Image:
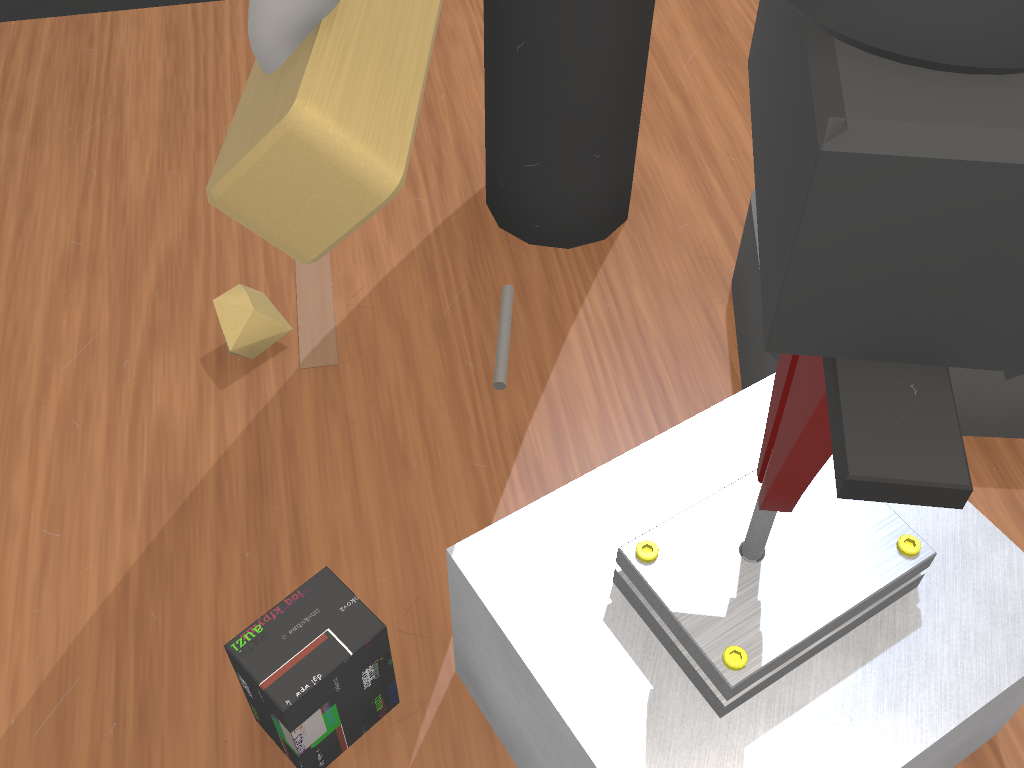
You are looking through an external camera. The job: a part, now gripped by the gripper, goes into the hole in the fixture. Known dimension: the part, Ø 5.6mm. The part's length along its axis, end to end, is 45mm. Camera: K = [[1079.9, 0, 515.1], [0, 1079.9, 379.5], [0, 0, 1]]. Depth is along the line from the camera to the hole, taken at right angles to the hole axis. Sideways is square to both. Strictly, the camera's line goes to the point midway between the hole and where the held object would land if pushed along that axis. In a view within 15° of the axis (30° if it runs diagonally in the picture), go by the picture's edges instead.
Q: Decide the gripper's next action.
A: It's lined up and straight, so slide it straight in.
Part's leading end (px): (752, 551)
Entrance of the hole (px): (752, 551)
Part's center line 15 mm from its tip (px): (762, 520)
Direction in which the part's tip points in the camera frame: [0.00, 0.65, 0.76]
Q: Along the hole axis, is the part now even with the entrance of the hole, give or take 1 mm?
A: Yes
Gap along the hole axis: 0 mm
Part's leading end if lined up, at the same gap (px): (752, 550)
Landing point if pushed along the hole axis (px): (752, 551)
